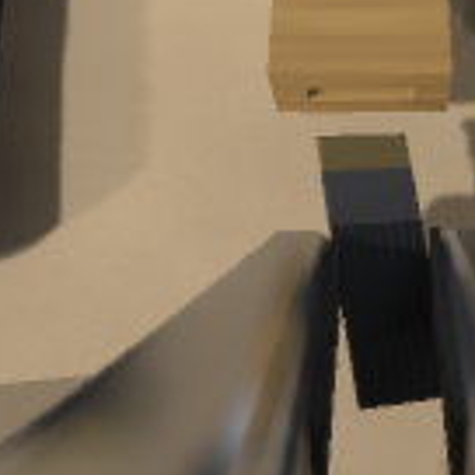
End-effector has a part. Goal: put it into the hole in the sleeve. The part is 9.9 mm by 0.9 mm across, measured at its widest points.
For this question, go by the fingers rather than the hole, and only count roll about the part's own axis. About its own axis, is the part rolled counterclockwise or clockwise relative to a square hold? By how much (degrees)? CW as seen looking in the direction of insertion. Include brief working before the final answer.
Across its tip, its midline runs from (316, 137) to (404, 134)
Square in the fingers, that would run from (315, 142) to (406, 129)
So it's rolled about 19° clockwise
=> 19° clockwise

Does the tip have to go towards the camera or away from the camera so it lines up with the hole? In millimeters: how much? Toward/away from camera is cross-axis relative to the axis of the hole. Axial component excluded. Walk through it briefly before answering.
Tip at (361, 136), hole at (360, 94)
Gap along the axis ≈ 5.6 mm
Pushed straight in, it lands at (361, 89)
Its miss has a component of 5.3 px towards the camera
Scale that way ≈ 3.57 px/mm
Offset = 5.3 / 3.57 = 1.5 mm
=> 1.5 mm away

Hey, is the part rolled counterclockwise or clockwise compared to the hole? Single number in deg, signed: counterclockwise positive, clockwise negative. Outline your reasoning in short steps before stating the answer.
Across its tip, its midline runs from (316, 137) to (404, 134)
Matched to the hole, that would run from (315, 142) to (406, 129)
So it's rolled about 19° clockwise
=> -19

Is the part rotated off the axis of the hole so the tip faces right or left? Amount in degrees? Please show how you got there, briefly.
Tip at (361, 136)
20 mm back along its center line: (392, 316)
If it were straight, that would be at (361, 318)
The difference has a component of 30.6 px right
At about 10.23 px/mm, that's 30.6 / 10.23 = 3.0 mm
Its rear end leans asin(3.0 / 20) = 9° that way, so its tip points left
=> 9° left
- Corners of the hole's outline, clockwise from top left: (309, 90), (411, 89), (411, 97), (311, 98)
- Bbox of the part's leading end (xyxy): [315, 133, 405, 138]
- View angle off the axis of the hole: 67°
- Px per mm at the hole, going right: 9.0
